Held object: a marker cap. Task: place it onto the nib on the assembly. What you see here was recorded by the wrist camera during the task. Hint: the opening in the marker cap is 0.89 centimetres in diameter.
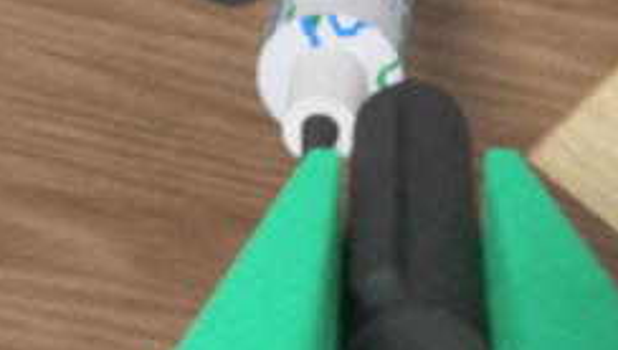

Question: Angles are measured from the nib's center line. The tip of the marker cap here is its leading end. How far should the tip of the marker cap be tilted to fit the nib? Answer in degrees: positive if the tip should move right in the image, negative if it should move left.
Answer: +2°
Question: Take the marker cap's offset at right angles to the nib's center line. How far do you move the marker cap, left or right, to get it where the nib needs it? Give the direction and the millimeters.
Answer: 9 mm left
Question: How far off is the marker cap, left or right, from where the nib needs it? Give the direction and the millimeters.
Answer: 9 mm right
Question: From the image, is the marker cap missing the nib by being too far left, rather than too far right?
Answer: No
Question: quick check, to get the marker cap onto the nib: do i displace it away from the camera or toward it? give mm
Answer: away from the camera, 8 mm
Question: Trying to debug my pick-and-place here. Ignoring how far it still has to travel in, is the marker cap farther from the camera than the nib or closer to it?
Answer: Closer
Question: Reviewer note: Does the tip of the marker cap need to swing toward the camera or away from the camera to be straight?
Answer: The tip needs to swing 10° toward the camera.
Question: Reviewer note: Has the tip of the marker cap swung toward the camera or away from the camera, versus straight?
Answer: The tip has swung 10° away from the camera.
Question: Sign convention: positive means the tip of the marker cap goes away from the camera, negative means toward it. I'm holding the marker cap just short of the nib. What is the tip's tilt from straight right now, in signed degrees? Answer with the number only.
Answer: 10
